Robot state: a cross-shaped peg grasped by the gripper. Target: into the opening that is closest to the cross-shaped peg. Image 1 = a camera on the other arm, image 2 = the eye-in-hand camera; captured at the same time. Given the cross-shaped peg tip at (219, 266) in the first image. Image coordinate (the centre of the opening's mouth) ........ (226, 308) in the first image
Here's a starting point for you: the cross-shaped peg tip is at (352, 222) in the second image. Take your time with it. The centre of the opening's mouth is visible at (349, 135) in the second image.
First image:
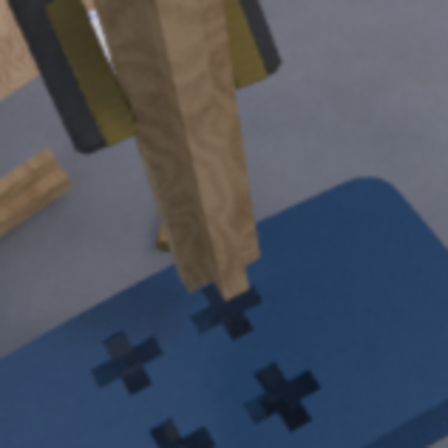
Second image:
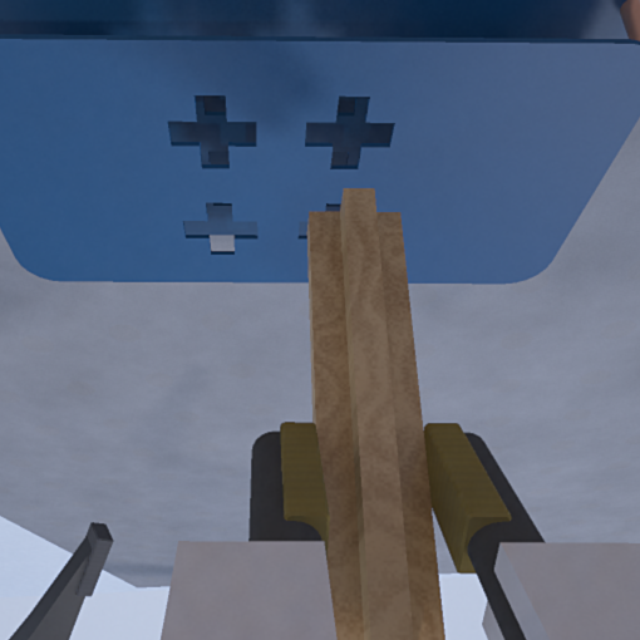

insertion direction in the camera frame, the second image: [0.00, -0.91, 0.41]
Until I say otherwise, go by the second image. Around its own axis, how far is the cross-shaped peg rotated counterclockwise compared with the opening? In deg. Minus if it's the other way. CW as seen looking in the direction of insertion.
-0.3
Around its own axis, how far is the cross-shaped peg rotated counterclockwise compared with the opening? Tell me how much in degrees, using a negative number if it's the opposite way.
-0.3
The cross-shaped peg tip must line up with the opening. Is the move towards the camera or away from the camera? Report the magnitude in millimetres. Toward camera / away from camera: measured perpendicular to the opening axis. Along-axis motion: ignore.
towards, 3 mm
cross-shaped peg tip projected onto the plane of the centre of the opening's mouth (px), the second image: (347, 143)
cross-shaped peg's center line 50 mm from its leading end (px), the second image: (363, 385)
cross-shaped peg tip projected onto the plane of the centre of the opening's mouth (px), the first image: (230, 314)
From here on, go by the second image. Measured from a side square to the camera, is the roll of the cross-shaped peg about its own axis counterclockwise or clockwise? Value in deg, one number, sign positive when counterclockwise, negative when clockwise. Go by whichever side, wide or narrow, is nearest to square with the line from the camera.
-10.1
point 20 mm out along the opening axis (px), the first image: (219, 276)
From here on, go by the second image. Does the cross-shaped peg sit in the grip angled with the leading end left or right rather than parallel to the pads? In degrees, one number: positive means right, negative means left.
0.0
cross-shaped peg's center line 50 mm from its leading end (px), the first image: (193, 155)
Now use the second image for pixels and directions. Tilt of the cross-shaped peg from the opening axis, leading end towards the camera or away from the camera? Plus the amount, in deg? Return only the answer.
0.0 degrees
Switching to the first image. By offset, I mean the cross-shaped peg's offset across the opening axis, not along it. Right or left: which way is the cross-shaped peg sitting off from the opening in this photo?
right
